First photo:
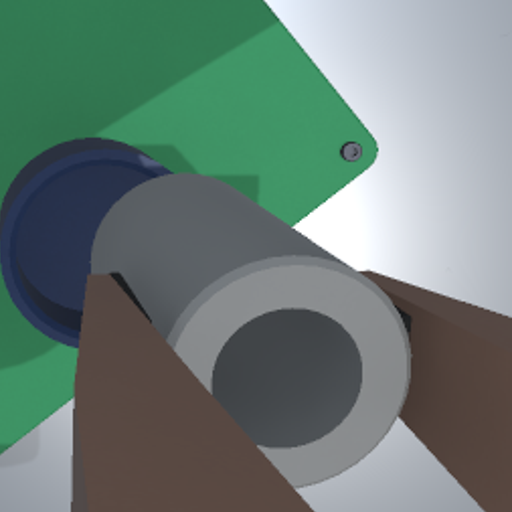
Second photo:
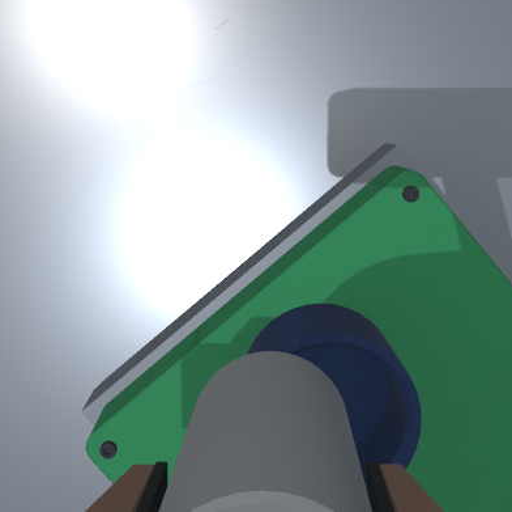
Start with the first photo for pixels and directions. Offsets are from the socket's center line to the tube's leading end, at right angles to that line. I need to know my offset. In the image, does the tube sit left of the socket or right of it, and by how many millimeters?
Right of it, 13.7 mm
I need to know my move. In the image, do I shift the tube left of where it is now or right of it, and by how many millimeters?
Left of it, 13.7 mm
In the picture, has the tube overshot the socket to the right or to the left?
It has overshot to the right.
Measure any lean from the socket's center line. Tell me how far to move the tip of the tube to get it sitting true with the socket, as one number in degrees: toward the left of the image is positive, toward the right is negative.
-3°
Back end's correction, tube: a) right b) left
b
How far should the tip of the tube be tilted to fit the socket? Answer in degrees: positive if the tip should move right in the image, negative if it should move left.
+3°
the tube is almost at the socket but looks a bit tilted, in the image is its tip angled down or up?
its tip is angled up.
